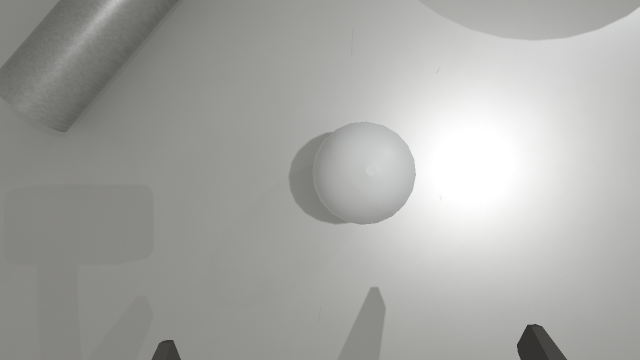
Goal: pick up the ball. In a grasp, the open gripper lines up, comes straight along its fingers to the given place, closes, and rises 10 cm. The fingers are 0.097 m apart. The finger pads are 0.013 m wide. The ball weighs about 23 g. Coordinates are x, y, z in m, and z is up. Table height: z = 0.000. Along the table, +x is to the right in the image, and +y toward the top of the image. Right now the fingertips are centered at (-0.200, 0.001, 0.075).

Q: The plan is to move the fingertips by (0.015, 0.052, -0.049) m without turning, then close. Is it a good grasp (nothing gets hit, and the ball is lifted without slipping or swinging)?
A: Yes.

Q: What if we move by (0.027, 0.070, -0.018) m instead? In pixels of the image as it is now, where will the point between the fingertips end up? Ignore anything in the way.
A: (427, 106)
